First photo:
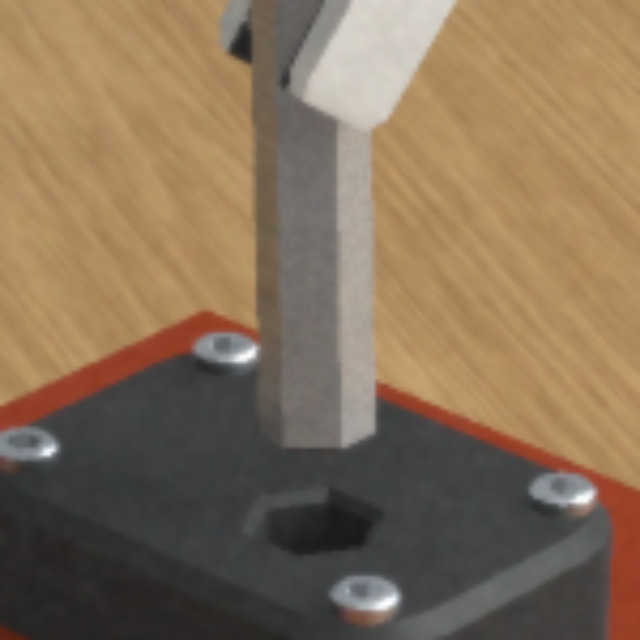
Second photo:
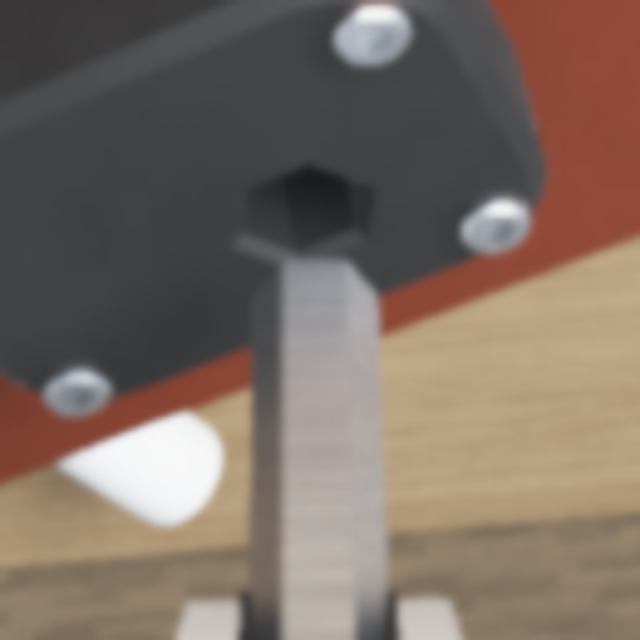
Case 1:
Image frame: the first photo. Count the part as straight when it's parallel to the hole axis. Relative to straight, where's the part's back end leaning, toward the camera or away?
It's leaning away from the camera.
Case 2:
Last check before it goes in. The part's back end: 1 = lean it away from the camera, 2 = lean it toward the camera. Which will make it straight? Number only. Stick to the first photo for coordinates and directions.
2
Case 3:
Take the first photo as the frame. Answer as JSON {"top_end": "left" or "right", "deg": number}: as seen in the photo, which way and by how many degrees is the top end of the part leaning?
{"top_end": "left", "deg": 2}
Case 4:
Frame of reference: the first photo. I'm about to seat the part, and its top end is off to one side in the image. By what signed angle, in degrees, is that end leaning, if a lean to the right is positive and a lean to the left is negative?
-2°
